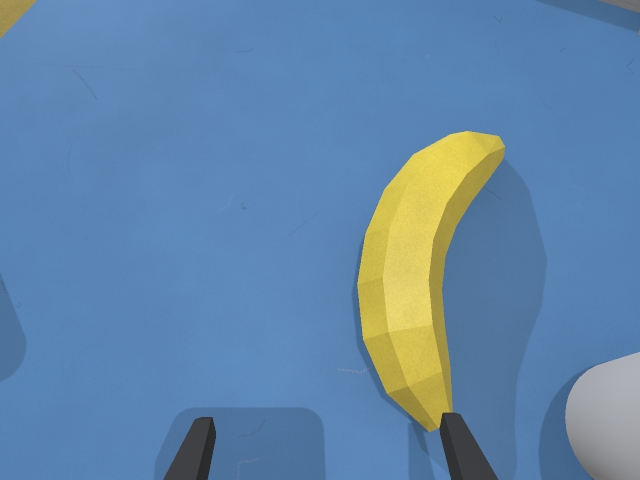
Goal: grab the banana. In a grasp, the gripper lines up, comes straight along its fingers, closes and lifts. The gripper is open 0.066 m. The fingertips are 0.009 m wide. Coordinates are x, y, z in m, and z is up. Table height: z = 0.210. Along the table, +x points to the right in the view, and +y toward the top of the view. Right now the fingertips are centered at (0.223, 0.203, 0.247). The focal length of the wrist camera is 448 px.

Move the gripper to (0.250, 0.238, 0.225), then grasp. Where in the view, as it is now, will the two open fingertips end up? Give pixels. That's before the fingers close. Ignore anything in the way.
(309, 315) and (491, 311)

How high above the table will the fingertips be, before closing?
0.015 m

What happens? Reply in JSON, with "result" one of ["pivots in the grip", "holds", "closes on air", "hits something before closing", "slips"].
{"result": "holds"}
